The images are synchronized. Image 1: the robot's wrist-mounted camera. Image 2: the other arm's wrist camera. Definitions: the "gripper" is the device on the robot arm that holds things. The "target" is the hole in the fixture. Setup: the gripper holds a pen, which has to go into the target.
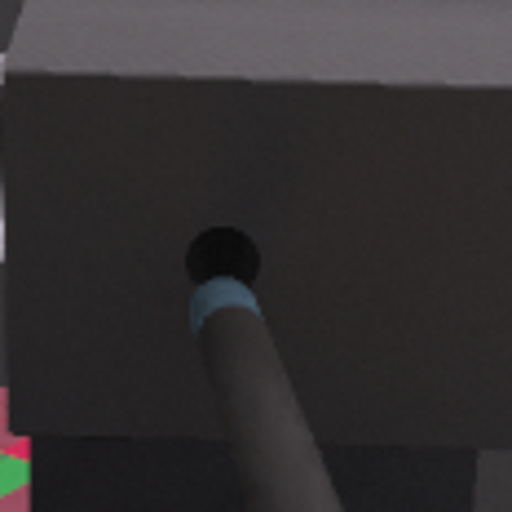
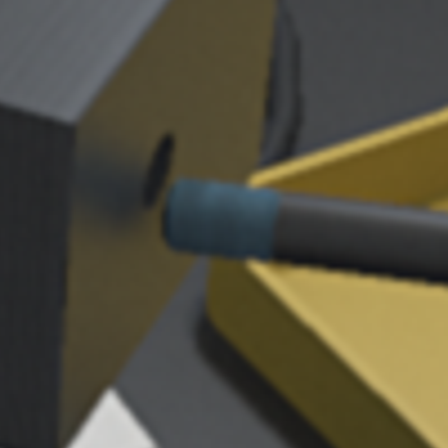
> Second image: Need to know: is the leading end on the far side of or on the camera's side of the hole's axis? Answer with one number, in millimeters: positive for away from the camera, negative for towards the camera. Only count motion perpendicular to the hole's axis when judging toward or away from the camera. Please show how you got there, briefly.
The second image: leading end at [168, 213], hole at [158, 171]
The first image: leading end at [222, 309], hole at [222, 262]
Let g be the gap along the axis, d the offset away from the second image's camera, and s the offset downward in the second image
s ≈ 3.9 mm
In the second image it looks 2.2 mm out along the axis: 0.96 g + 0.27 d = 2.2
In the first image it looks 0.1 mm across the axis (right is positive): 0.8 d - 0.6 s = 0.1
Solving: g = 1.4 mm, d = 3.0 mm
Final answer: 3.0

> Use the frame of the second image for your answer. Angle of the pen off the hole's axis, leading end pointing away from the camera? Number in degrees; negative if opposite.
-1

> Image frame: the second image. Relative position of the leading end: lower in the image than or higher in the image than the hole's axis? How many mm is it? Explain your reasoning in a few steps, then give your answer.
Leading end at [168, 213], hole at [158, 171]
Gap along the axis ≈ 1.4 mm
Pushed straight in, it lands at [155, 210]
Its miss has a component of 38.3 px down in the image
Scale that way ≈ 9.73 px/mm
Offset = 38.3 / 9.73 = 3.9 mm
Final answer: lower, 3.9 mm

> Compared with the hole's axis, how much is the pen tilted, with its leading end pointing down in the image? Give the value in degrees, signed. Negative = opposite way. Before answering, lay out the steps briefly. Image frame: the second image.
Leading end at [168, 213]
20 mm back along its center line: [353, 237]
If it were straight, that would be at [346, 265]
The difference has a component of 28.1 px up in the image
At about 9.85 px/mm, that's 28.1 / 9.85 = 2.9 mm
Its back end leans asin(2.9 / 20) = 8° that way, so its leading end points down in the image
Final answer: 8

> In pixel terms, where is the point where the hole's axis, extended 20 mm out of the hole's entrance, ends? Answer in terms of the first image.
[220, 327]

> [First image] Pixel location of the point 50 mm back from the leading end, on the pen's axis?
[273, 452]

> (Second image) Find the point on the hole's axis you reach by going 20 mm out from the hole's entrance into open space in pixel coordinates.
[339, 222]

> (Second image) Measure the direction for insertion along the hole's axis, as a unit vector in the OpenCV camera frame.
[-0.91, -0.32, 0.26]

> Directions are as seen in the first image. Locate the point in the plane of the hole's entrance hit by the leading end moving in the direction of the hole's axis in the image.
[222, 304]

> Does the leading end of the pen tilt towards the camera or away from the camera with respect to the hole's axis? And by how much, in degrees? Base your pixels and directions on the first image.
away, 6 deg
